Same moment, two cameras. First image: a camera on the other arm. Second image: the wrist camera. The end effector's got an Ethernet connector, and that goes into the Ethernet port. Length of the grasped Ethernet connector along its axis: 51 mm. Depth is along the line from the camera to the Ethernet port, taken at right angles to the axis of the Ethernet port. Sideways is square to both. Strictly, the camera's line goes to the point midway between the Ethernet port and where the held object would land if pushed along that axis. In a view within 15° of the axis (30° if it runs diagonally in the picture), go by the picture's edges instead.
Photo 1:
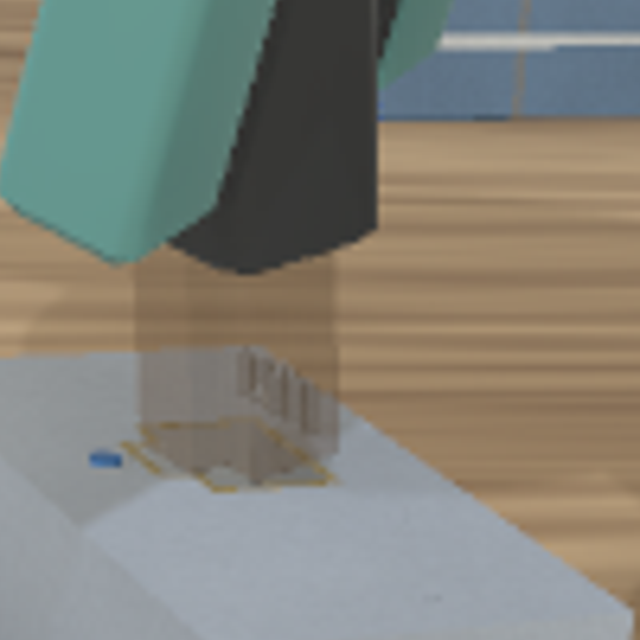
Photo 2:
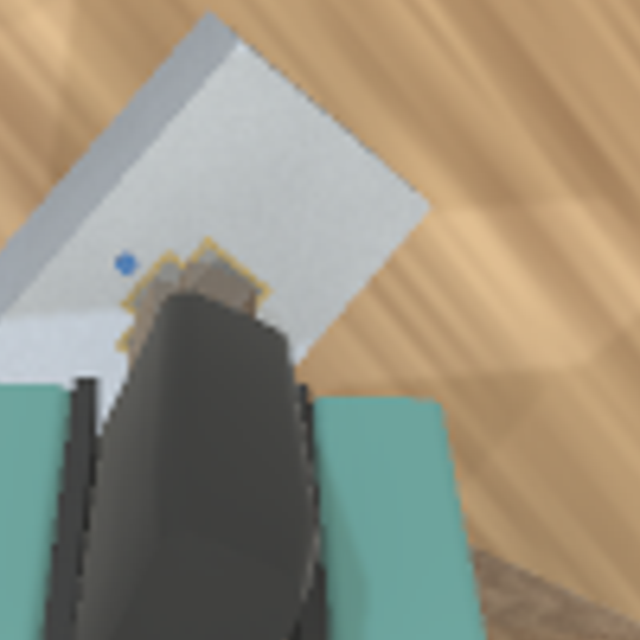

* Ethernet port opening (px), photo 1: (236, 454)
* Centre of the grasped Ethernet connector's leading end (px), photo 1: (238, 438)
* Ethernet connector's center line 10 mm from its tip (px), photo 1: (234, 293)
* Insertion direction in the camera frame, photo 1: [-0.12, 0.93, 0.34]
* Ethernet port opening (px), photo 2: (193, 317)
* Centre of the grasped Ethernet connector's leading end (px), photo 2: (195, 322)
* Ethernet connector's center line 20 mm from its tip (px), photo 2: (195, 417)
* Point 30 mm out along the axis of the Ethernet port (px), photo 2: (261, 466)
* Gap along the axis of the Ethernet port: 1.1 mm
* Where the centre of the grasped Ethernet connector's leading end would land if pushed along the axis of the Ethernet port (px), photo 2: (193, 318)
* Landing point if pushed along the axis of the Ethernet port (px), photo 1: (237, 454)
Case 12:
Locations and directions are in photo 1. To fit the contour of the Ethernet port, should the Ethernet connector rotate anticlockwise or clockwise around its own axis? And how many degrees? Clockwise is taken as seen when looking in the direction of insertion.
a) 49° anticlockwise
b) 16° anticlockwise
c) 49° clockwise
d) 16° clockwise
d
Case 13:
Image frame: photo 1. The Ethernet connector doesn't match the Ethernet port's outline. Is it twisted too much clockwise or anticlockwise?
anticlockwise
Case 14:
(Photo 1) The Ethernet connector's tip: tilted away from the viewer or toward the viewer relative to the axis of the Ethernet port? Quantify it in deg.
9° away
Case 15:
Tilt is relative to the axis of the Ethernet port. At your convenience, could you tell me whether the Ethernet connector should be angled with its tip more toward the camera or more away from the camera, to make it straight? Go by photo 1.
Toward
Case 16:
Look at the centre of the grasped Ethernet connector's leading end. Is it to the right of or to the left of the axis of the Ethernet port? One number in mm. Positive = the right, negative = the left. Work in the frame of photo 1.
0.1
